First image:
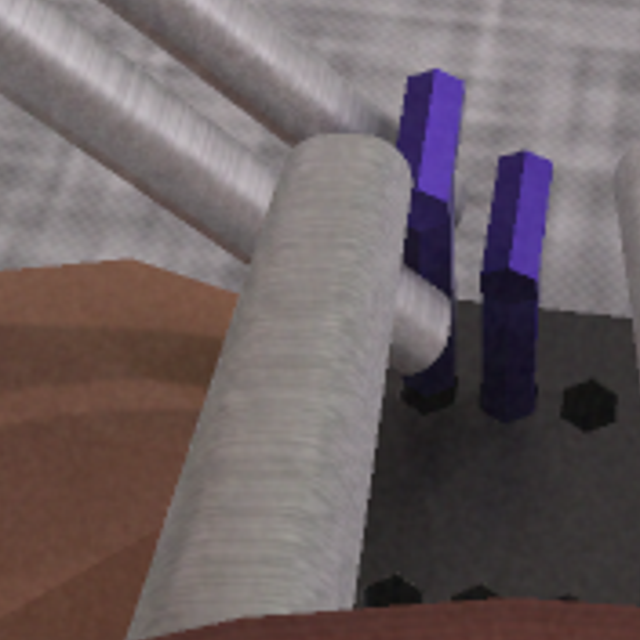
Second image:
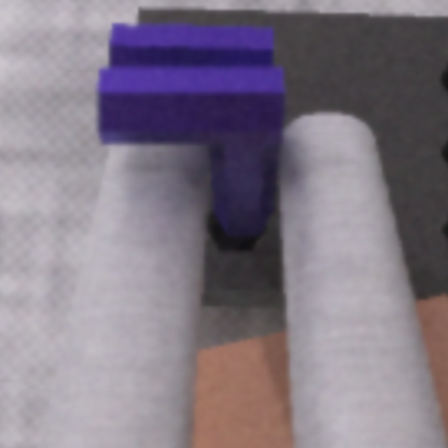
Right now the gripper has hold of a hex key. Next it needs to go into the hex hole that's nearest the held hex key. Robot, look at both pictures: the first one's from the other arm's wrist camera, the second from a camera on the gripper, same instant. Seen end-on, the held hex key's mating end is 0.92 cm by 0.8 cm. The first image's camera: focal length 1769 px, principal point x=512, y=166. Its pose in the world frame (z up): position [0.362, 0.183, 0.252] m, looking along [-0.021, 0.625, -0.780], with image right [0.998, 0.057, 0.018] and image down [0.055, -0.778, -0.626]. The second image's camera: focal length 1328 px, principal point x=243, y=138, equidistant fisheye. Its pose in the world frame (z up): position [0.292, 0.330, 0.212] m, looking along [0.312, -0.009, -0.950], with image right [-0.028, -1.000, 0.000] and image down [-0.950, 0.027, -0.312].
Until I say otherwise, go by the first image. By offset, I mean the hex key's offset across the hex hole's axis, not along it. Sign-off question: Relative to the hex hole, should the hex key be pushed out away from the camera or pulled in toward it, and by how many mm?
Out away from the camera, 1.2 mm
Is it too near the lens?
Yes
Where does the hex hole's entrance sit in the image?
x=428, y=387
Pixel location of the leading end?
x=429, y=373
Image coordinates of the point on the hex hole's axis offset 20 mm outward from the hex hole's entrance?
x=425, y=317
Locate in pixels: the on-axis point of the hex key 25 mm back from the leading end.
x=426, y=281
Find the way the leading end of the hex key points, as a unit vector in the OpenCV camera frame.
[-0.02, 0.63, 0.78]
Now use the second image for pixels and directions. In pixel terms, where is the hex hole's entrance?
x=236, y=224
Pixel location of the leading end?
x=243, y=211
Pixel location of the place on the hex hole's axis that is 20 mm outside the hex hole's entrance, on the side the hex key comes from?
x=235, y=189
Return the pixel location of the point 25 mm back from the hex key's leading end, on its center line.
x=243, y=163
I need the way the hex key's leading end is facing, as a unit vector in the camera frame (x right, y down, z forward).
[0.00, 0.31, 0.95]
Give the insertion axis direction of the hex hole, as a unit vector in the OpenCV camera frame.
[0.00, 0.31, 0.95]
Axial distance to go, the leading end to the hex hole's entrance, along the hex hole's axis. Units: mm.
6.2 mm
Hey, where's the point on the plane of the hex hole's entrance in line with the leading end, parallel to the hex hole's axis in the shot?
x=243, y=221
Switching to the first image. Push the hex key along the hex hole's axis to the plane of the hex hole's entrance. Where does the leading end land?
x=430, y=393
